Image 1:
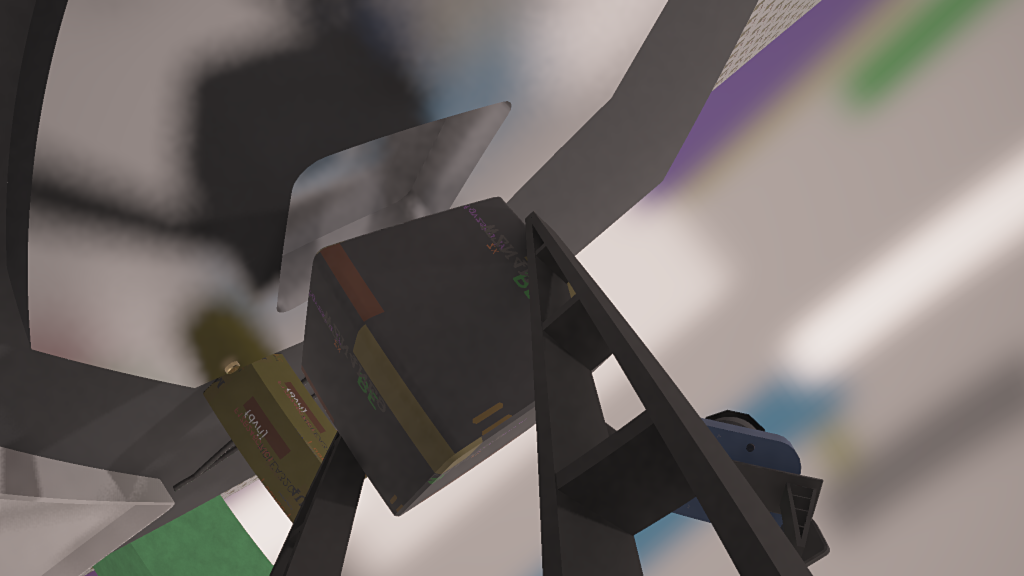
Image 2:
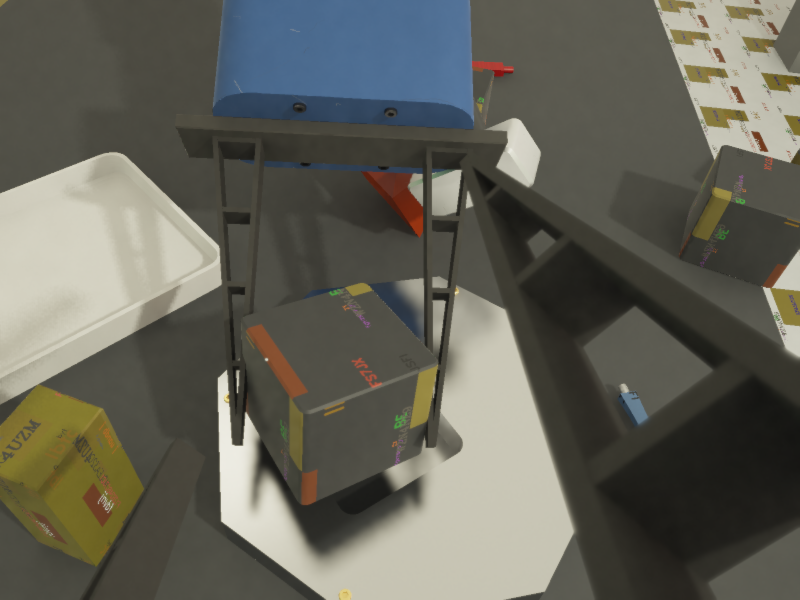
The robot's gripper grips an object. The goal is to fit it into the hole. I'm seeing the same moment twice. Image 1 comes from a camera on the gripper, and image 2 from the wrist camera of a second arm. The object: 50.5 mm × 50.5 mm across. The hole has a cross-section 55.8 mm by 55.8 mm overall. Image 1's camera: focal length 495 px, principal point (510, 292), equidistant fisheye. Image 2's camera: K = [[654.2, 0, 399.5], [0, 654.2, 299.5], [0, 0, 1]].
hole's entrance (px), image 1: (387, 210)
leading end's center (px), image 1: (393, 285)
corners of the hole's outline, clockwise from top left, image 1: (296, 168), (519, 97), (435, 232), (275, 318)
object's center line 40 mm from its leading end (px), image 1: (488, 416)
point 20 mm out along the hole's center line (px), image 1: (439, 276)
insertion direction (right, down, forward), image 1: [-0.63, -0.77, 0.10]
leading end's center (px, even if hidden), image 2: (332, 431)
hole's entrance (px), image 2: (371, 427)
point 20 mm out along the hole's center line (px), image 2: (373, 399)
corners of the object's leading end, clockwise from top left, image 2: (246, 410), (357, 370), (421, 452), (302, 506)
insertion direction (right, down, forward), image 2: [-0.06, 0.67, 0.74]
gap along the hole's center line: 11 mm
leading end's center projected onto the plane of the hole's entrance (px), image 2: (333, 446)
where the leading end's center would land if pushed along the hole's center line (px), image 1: (368, 251)

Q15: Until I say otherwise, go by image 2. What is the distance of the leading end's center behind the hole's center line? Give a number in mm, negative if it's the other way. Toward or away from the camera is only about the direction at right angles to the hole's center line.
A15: -8

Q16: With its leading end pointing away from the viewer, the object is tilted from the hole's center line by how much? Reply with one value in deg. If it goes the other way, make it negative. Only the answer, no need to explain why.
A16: -10

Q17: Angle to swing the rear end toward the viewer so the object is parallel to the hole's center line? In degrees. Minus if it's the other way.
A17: 10

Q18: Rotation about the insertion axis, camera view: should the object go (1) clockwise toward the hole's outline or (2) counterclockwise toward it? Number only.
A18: 2

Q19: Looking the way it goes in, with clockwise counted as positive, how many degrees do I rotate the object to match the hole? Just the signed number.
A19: -2

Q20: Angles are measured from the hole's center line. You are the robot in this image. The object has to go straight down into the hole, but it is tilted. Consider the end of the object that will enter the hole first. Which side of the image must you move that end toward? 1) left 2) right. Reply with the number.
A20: 2

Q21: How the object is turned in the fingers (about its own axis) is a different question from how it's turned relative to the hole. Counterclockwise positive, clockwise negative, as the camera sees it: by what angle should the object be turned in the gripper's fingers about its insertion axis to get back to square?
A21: -30°

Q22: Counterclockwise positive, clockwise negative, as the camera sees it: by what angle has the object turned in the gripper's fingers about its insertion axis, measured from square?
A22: 30°
